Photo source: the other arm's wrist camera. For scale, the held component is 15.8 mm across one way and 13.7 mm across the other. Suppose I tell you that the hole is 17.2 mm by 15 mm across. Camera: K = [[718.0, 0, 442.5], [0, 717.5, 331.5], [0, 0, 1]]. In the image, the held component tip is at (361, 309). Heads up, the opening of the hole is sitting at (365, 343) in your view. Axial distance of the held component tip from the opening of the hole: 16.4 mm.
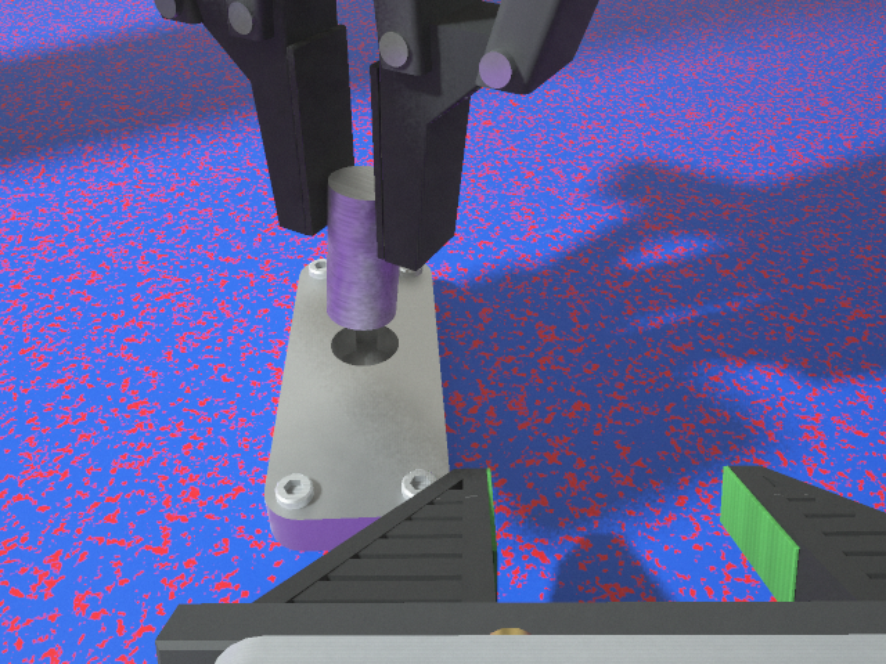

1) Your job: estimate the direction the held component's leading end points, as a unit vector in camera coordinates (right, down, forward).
[-0.10, 0.79, 0.60]
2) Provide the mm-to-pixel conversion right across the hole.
4.5
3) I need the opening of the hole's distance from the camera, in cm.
16.0 cm
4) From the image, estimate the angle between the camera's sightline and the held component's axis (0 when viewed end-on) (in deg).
54°
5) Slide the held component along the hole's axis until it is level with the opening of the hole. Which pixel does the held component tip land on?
(365, 371)
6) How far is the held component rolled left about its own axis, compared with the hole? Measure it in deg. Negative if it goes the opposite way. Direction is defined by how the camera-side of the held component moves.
32
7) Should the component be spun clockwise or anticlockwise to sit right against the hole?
anticlockwise
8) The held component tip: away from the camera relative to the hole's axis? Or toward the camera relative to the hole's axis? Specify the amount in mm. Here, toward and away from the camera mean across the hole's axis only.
toward, 9.1 mm
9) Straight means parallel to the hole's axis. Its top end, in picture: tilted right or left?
right
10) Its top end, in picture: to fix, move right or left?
left
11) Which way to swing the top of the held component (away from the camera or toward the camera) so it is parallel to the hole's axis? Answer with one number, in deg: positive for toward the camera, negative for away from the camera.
1
